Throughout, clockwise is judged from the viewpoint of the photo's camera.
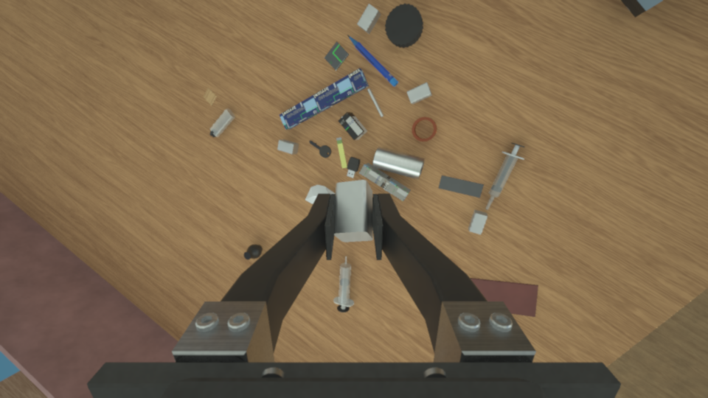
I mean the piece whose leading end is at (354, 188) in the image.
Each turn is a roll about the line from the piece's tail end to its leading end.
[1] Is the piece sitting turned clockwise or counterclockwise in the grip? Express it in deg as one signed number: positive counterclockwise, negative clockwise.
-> 16
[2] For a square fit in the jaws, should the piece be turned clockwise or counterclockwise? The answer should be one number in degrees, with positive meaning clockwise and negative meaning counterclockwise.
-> 16
